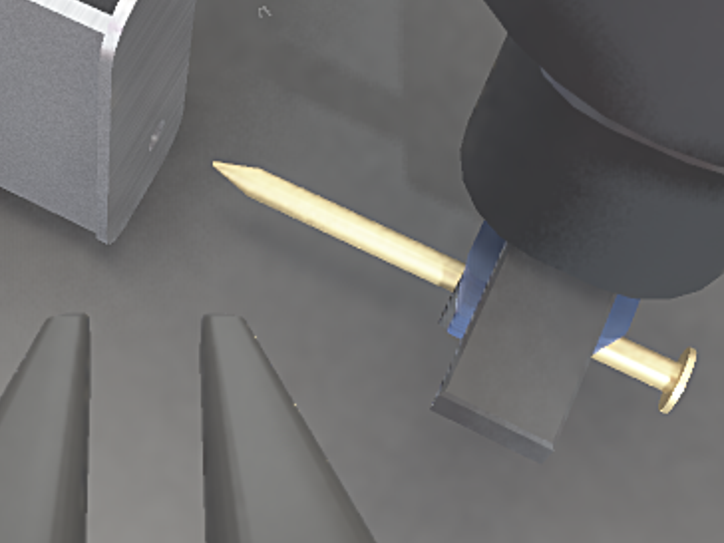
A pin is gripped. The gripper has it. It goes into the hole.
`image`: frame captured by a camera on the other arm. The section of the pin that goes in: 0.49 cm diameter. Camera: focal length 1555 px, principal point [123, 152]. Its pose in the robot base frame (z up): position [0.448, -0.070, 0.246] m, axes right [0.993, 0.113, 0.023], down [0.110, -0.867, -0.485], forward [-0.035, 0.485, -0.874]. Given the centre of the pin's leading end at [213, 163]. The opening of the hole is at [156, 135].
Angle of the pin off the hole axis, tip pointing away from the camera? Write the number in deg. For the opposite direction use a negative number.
0
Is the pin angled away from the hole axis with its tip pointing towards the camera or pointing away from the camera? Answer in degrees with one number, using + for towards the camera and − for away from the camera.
0
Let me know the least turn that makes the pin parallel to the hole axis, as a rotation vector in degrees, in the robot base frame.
[0, 0, 0]
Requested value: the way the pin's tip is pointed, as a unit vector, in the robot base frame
[-0.93, 0.37, 0.00]
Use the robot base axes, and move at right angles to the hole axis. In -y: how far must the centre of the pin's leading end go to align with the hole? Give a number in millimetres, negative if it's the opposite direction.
0
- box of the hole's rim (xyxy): [148, 119, 164, 150]
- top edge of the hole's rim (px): [163, 119]
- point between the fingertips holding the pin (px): [506, 307]
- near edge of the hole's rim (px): [153, 133]
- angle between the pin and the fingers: 89 degrees
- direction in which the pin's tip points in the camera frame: [-0.88, -0.42, 0.21]
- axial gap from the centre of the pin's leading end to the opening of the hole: 11 mm
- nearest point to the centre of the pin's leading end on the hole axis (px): [214, 161]
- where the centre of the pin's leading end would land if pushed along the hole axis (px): [155, 136]
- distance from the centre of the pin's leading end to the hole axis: 0 mm
